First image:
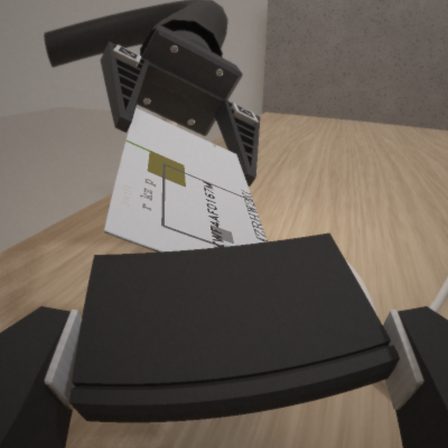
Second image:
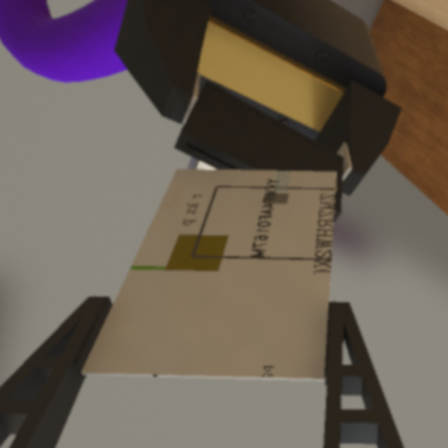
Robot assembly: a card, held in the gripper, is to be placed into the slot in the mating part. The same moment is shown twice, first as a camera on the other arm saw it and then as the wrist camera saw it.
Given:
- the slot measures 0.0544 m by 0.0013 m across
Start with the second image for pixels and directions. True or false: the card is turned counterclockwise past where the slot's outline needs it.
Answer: True
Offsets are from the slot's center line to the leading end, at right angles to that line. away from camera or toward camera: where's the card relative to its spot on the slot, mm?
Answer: toward camera, 5 mm
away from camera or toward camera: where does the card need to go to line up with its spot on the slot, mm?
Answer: away from camera, 5 mm
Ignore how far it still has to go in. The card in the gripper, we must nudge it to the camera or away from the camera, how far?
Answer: Away from the camera, 5 mm.
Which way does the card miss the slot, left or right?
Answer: left
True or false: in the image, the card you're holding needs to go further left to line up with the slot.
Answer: False
